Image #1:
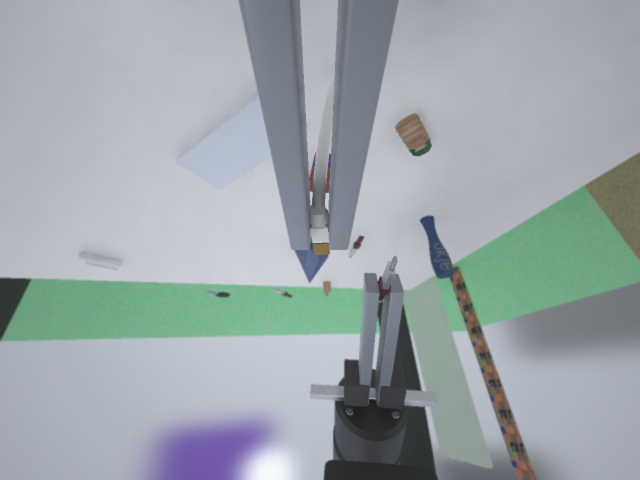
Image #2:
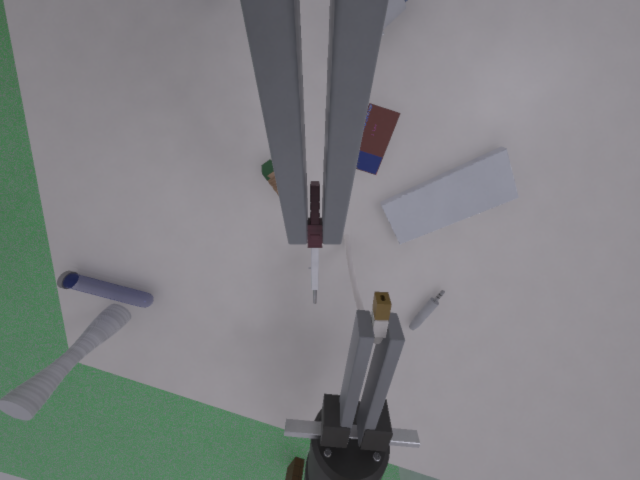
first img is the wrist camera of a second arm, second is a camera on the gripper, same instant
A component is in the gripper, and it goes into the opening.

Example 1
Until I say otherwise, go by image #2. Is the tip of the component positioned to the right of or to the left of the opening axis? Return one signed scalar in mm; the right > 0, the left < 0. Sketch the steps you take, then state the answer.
Tip at [314, 301], opening at [382, 297]
Gap along the axis ≈ 2.4 mm
Pushed straight in, it lands at [314, 305]
Its miss has a component of 67.1 px to the left
Scale that way ≈ 2.05 px/mm
Offset = 67.1 / 2.05 = 32.7 mm
=> -32.7
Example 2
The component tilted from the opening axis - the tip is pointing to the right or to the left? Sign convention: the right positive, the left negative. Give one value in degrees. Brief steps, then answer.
Tip at [314, 301]
50 mm back along its center line: [314, 201]
If it were straight, that would be at [314, 201]
The difference has a component of 0.0 px to the right
At about 2.56 px/mm, that's 0.0 / 2.56 = 0.0 mm
Its back end leans asin(0.0 / 50) = 0° that way
=> 0
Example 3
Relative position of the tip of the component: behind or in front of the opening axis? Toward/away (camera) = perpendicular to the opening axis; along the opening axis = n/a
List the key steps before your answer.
Image #2: tip at [314, 301], opening at [382, 297]
Image #1: tip at [395, 259], opening at [322, 245]
Let g be the gap along the axis, d the offset away from image #2's camera, and s the offset to the right in image #2
s ≈ -32.7 mm
In image #2 it looks -8.0 mm out along the axis: 0.77 g + 0.63 d + 0.1 s = -8.0
In image #1 it looks 10.5 mm out along the axis: 0.47 g - 0.88 d = 10.5
Solving: g = 2.5 mm, d = -10.6 mm
=> in front
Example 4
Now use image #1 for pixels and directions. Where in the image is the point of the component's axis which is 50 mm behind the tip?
[380, 292]
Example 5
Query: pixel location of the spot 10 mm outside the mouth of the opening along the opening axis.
[323, 255]
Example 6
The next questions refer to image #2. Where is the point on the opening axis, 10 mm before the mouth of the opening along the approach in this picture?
[385, 281]
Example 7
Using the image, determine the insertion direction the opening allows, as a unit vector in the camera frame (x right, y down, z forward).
[-0.01, 0.88, 0.48]
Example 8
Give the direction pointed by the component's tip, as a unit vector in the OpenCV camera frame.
[-0.01, 0.88, 0.48]
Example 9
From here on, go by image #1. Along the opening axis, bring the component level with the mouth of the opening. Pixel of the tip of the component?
[396, 257]
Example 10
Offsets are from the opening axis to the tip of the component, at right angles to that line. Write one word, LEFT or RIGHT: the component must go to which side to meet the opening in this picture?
LEFT
